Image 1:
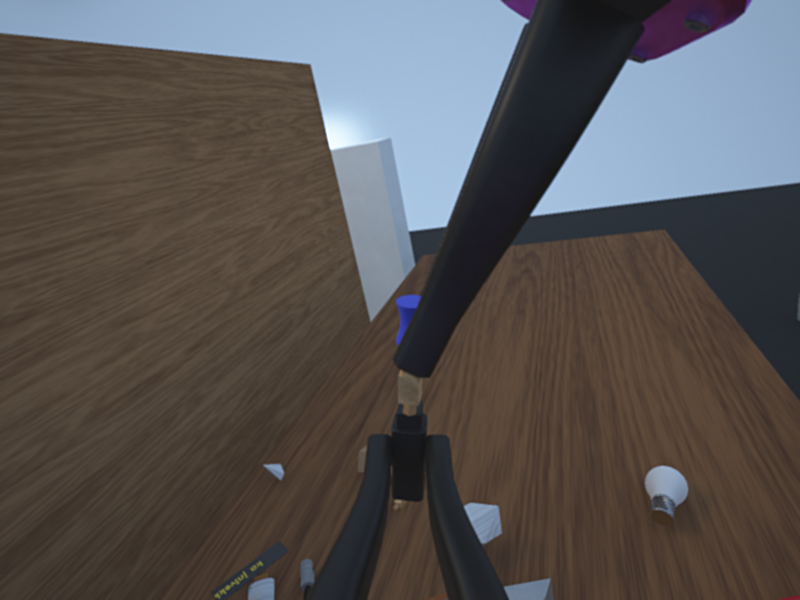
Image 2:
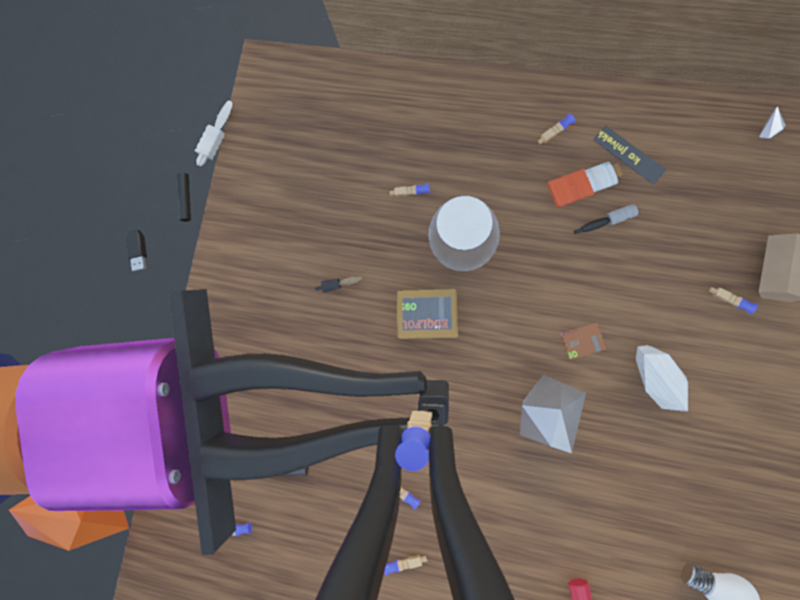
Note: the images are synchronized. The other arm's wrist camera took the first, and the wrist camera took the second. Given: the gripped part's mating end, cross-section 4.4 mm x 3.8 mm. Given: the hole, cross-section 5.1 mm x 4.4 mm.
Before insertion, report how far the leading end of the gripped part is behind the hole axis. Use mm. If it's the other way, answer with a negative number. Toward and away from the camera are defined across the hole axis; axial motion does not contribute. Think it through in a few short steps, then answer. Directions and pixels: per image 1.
Image 1: tip at [409, 412], hole at [410, 406]
Image 2: tip at [422, 416], hole at [432, 415]
Let g be the gap along the axis, d the offset away from image 1's camera, and s the offset to the right in image 1
s ≈ 0.0 mm
In image 1 it looks -1.8 mm out along the axis: 0.84 g + 0.55 d = -1.8
In image 2 it looks -3.6 mm across the axis (right is positive): 0.98 d + 0.2 s = -3.6
Solving: g = 0.3 mm, d = -3.7 mm
So: -3.7
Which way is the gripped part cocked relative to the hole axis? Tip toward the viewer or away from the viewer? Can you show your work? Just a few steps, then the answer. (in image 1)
If it were straight, the gripped part would be seen about 56° from end-on
It's seen about 54° from end-on
Its tail end leans 56 - 54 = 2° toward the viewer, so its tip points away from the viewer
So: Away
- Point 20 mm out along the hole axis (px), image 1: [411, 348]
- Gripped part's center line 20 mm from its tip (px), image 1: [410, 354]
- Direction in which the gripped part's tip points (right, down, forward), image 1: [-0.01, 0.92, 0.38]
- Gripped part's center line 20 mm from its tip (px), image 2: [417, 435]
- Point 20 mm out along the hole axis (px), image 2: [430, 434]
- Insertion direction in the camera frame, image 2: [0.10, -0.06, 0.99]
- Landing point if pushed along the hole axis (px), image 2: [422, 415]
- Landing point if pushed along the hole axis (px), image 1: [409, 412]
